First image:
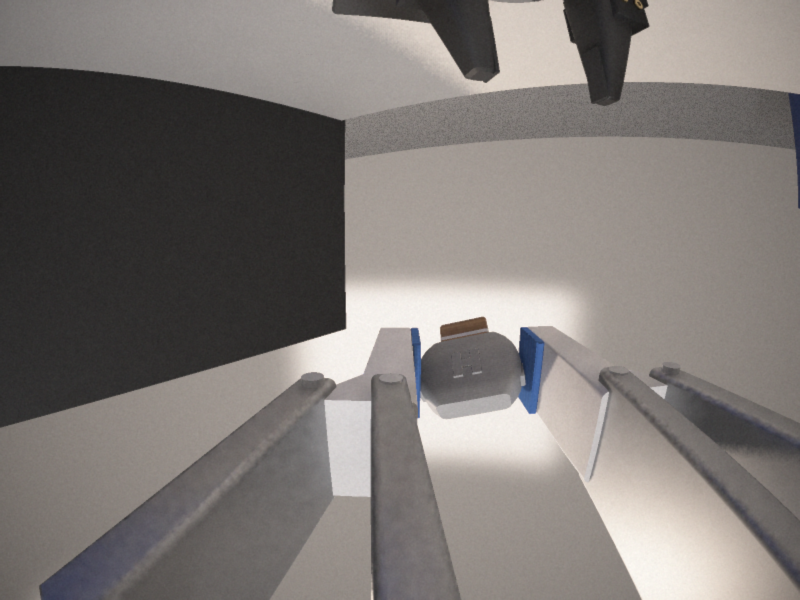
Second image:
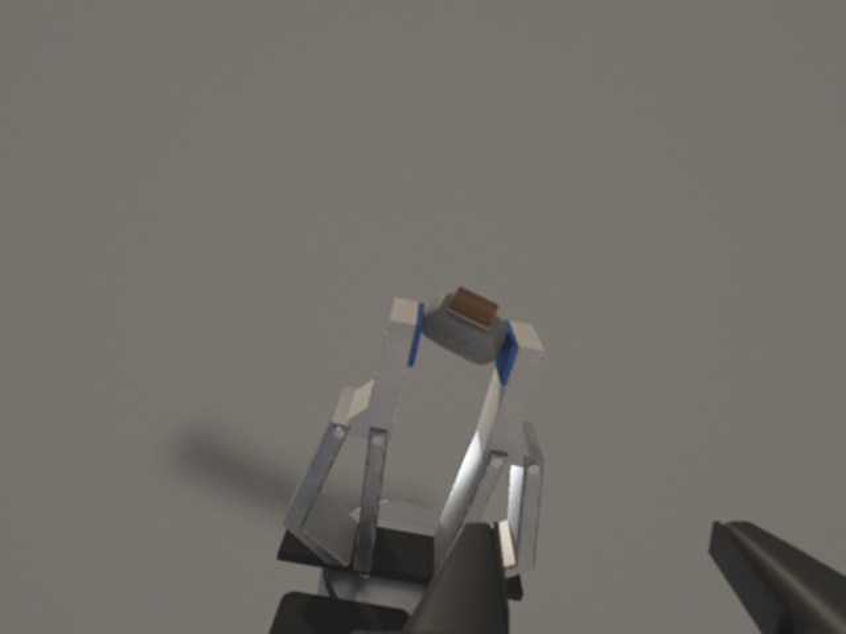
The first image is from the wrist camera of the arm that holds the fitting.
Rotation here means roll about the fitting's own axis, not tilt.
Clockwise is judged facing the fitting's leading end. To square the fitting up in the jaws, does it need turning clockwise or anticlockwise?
anticlockwise
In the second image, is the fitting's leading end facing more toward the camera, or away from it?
toward
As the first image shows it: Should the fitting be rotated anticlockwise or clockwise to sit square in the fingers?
clockwise
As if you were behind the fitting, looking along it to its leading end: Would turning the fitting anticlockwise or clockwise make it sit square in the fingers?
clockwise
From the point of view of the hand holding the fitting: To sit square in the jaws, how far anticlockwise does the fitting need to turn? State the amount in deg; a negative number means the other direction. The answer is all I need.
-18
